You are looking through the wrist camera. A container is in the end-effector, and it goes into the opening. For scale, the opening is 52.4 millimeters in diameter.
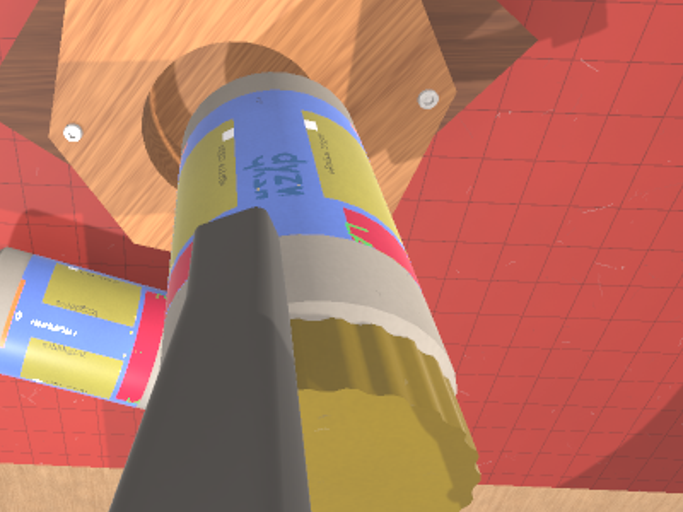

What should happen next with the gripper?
Shift the container 10 mm left and 3 mm to the near side. Then slide it straight in.
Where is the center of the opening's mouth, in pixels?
[232, 130]
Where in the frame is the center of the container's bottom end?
[268, 150]
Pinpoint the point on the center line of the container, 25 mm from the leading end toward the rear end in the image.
[275, 201]
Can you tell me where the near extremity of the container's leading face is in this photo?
[265, 76]
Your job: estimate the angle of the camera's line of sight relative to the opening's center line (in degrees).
27
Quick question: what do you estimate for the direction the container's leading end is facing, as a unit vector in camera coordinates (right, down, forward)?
[0.01, -0.56, 0.83]
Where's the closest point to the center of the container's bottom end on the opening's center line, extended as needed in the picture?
[232, 142]
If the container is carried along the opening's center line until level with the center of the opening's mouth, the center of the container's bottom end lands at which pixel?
[267, 138]
